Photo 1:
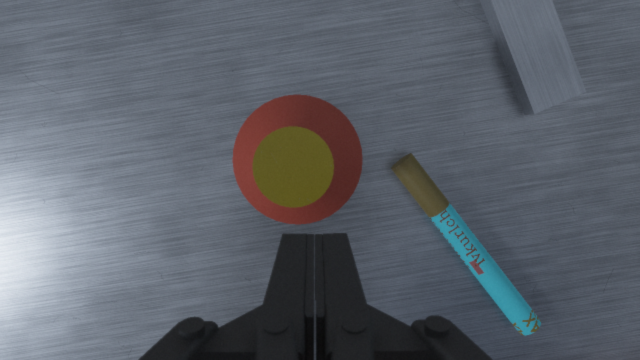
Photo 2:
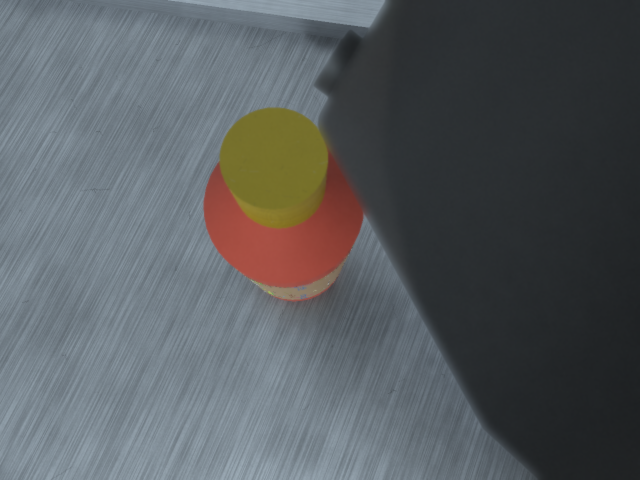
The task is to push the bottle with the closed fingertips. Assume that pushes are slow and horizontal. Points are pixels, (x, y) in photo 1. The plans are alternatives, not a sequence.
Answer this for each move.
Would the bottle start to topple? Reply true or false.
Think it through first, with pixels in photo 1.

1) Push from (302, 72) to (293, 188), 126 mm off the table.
Center of mass: (300, 156)
The push is 126 mm up, and the edge of the base is 28 mm past the center of mass.
Tipping takes table friction over about 0.2, and most tables have more.
Answer: true

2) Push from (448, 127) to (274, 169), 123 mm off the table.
Center of mass: (300, 156)
The push is 123 mm up, and the edge of the base is 28 mm past the center of mass.
Tipping takes table friction over about 0.2, and most tables have more.
Answer: true
